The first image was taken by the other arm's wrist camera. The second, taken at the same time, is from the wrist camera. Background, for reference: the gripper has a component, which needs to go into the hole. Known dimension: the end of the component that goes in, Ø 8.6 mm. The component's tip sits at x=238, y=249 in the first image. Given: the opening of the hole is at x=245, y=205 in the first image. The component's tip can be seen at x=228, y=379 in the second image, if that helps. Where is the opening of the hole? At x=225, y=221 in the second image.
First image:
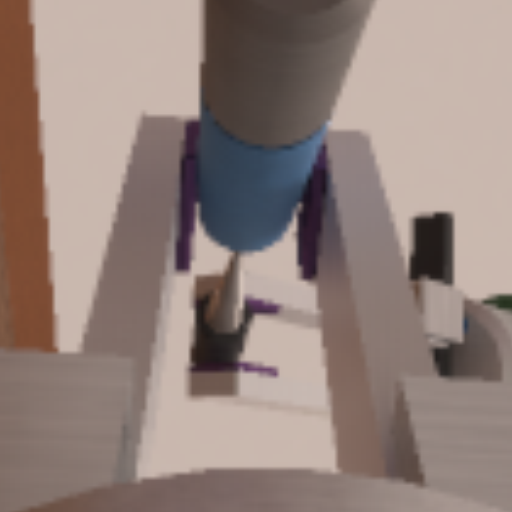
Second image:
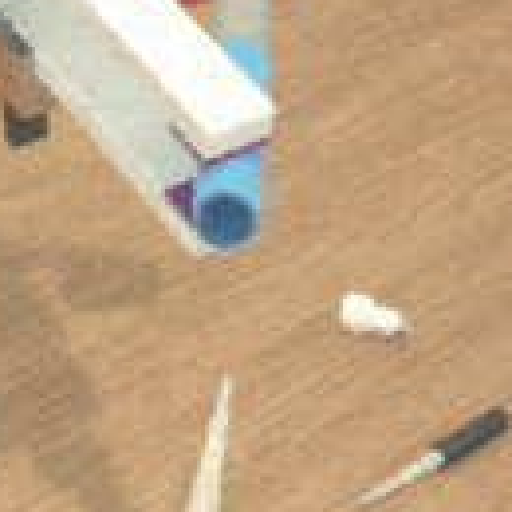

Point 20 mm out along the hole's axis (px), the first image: x=239, y=235
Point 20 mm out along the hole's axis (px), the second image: x=220, y=288
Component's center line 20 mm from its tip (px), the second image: x=213, y=458
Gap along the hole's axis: 45.3 mm
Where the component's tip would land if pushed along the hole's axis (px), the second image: x=239, y=220
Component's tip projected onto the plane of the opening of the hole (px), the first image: x=252, y=186

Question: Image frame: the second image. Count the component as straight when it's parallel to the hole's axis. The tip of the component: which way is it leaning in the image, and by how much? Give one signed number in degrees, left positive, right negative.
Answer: -6°

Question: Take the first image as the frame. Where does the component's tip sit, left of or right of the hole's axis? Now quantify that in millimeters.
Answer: 0.4 mm right
